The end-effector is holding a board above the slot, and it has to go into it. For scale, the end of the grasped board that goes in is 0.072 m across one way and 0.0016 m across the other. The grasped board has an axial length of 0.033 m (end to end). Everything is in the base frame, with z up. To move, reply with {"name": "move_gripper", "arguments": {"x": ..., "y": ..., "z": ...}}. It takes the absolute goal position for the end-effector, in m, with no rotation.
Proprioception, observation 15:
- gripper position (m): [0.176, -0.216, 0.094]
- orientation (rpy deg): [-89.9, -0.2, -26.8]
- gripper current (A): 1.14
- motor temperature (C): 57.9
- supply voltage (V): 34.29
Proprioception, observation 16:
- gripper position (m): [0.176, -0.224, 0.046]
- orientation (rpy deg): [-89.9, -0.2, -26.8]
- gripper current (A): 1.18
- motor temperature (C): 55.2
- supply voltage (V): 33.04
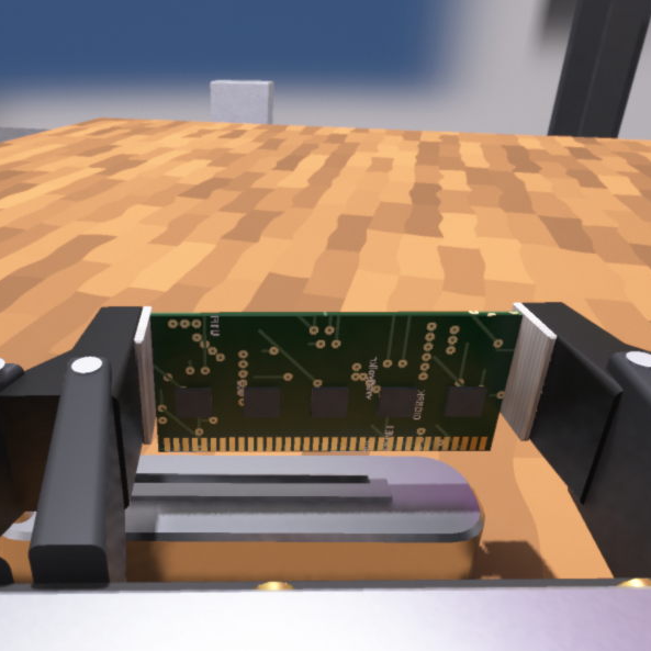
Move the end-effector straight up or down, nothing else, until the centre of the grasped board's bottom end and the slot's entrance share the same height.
{"name": "move_gripper", "arguments": {"x": 0.176, "y": -0.224, "z": 0.038}}
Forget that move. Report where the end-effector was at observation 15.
[0.176, -0.216, 0.094]
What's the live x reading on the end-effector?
0.176
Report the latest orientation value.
[-89.9, -0.2, -26.8]
